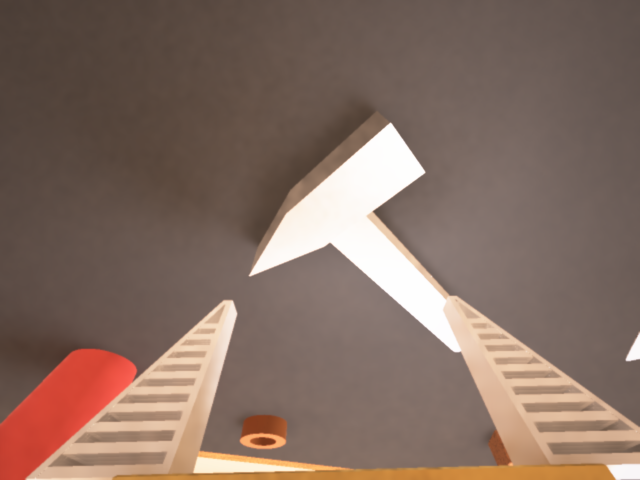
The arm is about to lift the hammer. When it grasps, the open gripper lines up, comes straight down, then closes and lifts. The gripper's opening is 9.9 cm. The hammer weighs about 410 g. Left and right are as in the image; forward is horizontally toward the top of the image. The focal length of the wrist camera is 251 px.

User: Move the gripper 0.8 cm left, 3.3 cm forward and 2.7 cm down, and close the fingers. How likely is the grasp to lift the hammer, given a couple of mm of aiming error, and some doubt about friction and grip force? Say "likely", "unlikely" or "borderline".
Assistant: borderline

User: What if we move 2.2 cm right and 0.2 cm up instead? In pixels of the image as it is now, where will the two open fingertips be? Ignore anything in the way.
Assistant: (281, 310) and (493, 306)

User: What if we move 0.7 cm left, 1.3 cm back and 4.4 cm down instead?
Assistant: (245, 264) and (400, 262)
